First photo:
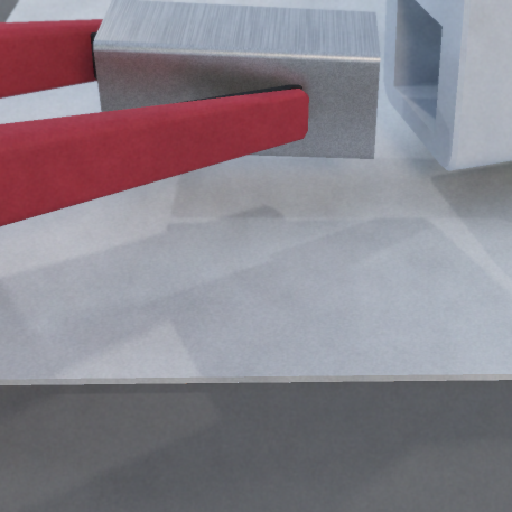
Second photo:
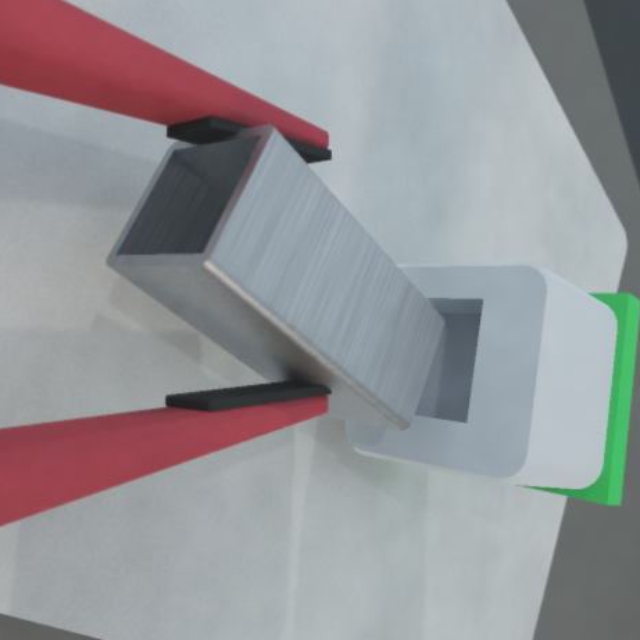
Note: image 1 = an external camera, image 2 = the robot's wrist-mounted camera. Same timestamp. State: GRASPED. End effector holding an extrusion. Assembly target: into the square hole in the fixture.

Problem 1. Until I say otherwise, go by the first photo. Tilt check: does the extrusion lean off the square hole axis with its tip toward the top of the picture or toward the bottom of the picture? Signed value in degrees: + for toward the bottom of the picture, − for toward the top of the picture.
9.4

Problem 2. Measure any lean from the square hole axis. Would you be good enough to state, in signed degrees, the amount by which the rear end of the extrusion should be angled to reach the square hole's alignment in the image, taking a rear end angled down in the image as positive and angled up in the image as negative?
+9.4°

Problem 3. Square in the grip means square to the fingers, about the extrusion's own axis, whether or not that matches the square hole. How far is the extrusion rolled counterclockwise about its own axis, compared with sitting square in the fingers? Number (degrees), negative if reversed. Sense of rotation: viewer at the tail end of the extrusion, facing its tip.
-2.6

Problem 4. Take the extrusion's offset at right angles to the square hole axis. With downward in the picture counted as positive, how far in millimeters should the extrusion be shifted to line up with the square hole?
-5 mm

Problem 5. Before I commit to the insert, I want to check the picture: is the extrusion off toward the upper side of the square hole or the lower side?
It's off toward the lower side in the picture.

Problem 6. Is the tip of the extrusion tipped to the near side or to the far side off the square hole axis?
near side

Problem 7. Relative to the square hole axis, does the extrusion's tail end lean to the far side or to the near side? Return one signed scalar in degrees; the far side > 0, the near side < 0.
15.5

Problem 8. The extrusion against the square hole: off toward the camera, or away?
toward the camera

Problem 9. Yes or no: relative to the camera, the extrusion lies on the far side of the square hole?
No
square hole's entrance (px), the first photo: (416, 58)
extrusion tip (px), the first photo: (374, 85)
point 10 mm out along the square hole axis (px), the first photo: (382, 63)
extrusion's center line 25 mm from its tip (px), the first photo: (280, 81)
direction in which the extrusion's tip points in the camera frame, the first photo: [0.99, 0.02, 0.10]
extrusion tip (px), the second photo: (376, 366)
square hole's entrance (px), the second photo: (422, 355)
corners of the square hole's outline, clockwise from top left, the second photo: (384, 296), (483, 298), (466, 423), (367, 407)
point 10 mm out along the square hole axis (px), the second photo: (400, 349)
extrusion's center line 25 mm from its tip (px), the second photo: (320, 316)
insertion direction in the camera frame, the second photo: [0.65, 0.22, 0.73]
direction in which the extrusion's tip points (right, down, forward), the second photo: [0.54, 0.51, 0.67]
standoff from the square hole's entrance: 14 mm
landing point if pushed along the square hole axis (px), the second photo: (408, 374)
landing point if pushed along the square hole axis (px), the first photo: (422, 78)

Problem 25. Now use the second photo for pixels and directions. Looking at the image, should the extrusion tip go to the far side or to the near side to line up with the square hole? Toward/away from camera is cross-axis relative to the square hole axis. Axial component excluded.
near side

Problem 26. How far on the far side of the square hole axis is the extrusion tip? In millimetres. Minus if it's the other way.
3
